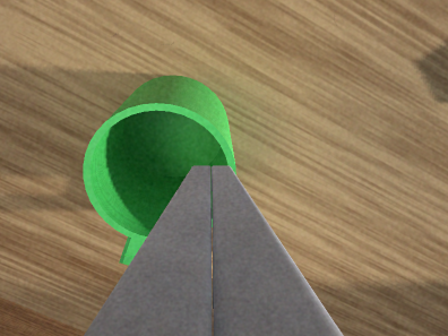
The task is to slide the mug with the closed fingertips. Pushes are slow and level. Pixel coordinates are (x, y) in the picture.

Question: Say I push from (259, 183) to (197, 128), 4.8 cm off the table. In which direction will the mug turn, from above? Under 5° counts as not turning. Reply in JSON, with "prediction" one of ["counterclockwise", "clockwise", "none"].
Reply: {"prediction": "counterclockwise"}
